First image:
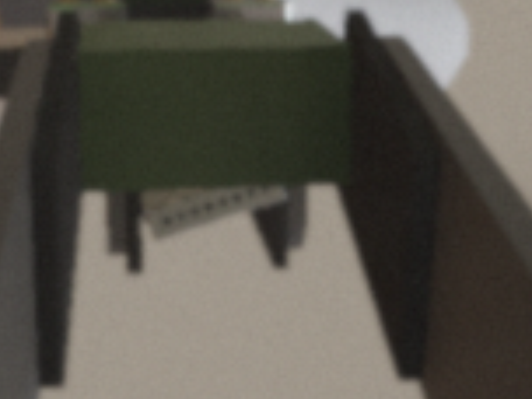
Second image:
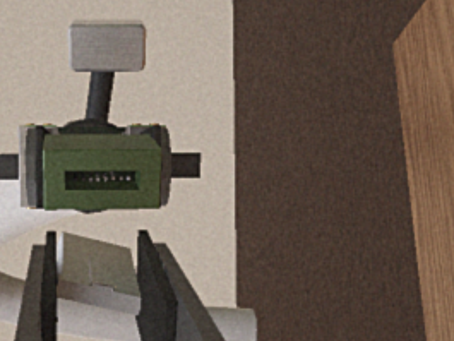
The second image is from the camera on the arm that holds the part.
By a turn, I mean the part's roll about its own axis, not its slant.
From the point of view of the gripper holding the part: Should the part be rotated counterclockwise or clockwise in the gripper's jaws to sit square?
counterclockwise

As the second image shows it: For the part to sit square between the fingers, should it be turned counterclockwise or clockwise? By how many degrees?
counterclockwise, 16°

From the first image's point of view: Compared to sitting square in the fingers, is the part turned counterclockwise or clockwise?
counterclockwise

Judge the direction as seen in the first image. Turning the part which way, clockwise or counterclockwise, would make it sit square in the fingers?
clockwise
